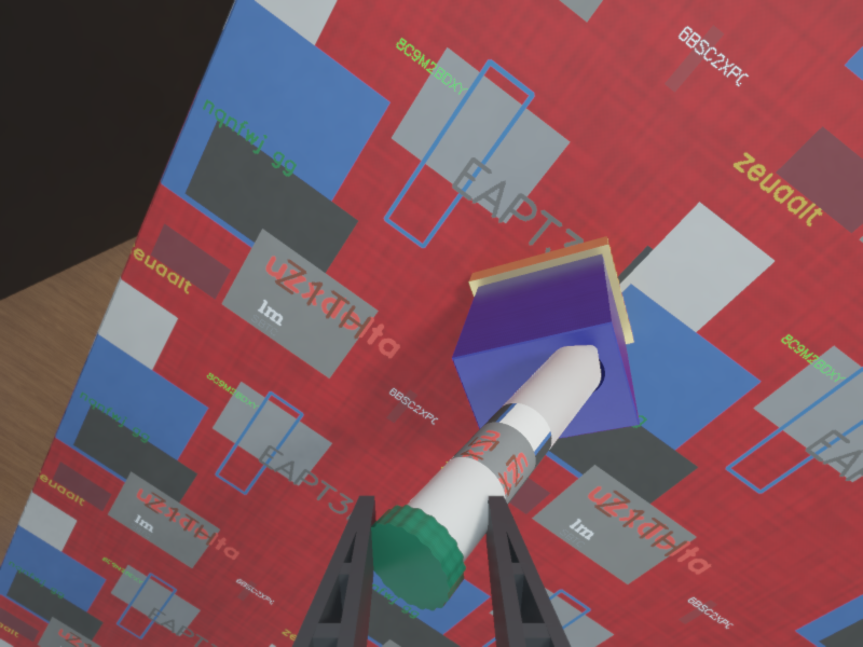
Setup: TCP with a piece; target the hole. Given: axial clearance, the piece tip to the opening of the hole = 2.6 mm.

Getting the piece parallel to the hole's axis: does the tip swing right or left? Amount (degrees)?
left, 21.3°

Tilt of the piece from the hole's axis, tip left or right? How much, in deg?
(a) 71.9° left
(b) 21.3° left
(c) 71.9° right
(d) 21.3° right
d

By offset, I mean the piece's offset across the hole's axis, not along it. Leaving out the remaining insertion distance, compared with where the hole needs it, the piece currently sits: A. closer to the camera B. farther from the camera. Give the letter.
A

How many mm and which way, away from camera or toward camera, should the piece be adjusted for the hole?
10.3 mm away from the camera.

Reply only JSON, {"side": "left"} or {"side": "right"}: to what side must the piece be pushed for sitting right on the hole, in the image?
{"side": "left"}

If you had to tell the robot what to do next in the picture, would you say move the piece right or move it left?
I'd say move it left.
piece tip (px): (591, 350)
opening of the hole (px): (577, 373)
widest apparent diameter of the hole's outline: 55 px
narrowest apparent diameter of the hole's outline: 46 px
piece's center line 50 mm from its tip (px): (528, 424)
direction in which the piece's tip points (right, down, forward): [0.55, -0.37, 0.75]
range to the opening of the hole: 21.6 cm
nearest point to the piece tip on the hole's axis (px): (577, 377)
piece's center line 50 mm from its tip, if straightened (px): (596, 439)
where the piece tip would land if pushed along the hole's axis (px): (591, 347)
